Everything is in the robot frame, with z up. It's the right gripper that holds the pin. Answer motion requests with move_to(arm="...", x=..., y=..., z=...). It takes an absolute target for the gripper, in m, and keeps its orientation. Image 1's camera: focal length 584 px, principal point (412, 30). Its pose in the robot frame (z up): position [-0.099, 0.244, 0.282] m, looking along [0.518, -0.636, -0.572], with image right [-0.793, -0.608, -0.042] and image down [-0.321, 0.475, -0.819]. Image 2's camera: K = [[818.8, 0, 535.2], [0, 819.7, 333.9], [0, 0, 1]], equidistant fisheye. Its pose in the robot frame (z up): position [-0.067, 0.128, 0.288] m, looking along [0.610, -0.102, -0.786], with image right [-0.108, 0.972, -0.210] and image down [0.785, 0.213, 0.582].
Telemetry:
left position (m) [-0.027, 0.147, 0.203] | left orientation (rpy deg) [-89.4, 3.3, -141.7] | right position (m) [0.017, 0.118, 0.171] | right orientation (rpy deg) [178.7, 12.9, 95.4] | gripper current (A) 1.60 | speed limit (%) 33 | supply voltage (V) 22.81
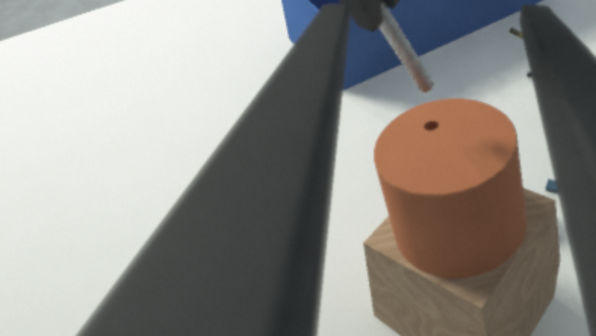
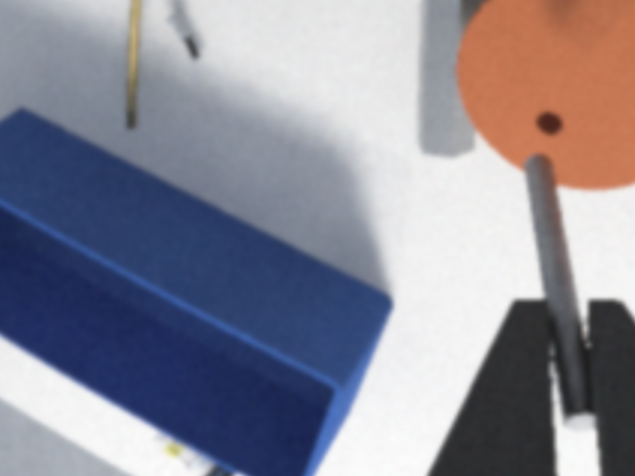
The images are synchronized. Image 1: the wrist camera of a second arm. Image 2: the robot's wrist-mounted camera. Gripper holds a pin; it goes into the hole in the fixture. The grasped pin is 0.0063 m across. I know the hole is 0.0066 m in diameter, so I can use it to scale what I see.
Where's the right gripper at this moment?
[0.017, 0.118, 0.171]
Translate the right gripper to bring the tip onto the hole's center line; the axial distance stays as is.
move_to(arm="right", x=0.021, y=0.116, z=0.170)
